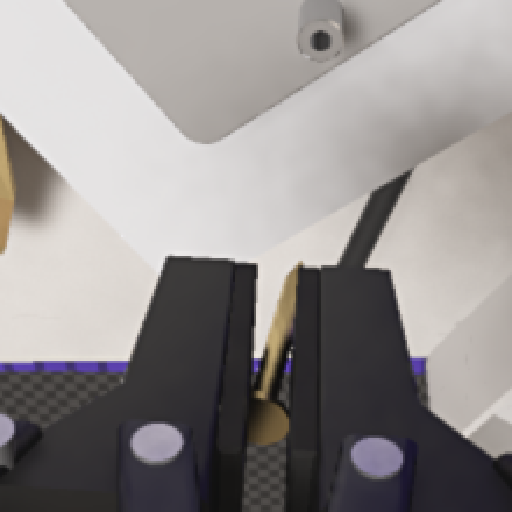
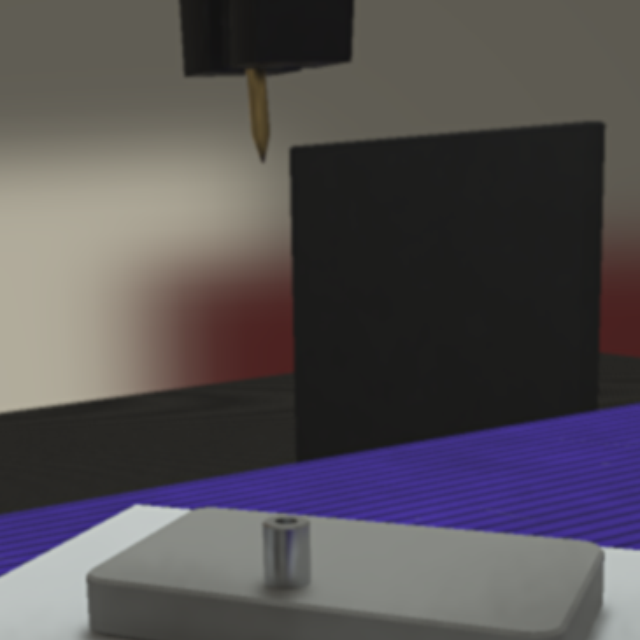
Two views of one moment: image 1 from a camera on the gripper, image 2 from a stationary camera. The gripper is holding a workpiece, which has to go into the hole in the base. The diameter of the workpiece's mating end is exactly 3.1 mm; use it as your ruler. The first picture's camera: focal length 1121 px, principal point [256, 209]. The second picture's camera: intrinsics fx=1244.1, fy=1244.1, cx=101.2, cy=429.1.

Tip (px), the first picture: [301, 261]
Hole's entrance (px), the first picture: [320, 41]
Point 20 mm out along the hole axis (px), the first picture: [318, 96]
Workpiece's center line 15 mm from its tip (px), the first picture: [281, 334]
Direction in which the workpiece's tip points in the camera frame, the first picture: [0.19, -0.54, 0.82]
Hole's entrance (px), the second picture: [286, 521]
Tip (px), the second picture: [263, 162]
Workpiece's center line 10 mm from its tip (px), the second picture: [258, 101]
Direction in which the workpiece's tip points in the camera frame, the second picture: [0.09, 0.99, 0.07]
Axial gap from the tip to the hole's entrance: 61.6 mm
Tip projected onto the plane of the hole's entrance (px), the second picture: [272, 520]
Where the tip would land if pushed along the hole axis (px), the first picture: [311, 50]
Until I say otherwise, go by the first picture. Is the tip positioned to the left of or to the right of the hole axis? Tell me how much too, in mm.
Left, 1.5 mm
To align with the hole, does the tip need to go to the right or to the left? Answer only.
Right
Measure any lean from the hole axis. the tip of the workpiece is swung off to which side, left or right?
right
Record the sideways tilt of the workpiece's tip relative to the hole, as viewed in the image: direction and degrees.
Right, 7.4°
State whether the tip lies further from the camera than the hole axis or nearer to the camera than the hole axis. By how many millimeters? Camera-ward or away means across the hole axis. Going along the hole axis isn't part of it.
Further, 1.9 mm
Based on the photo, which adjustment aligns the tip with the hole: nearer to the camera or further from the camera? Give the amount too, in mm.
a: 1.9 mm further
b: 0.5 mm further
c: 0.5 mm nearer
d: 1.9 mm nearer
d
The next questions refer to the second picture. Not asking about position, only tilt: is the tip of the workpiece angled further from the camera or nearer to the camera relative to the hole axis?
Nearer
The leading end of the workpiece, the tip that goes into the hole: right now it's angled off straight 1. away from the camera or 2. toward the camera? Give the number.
2
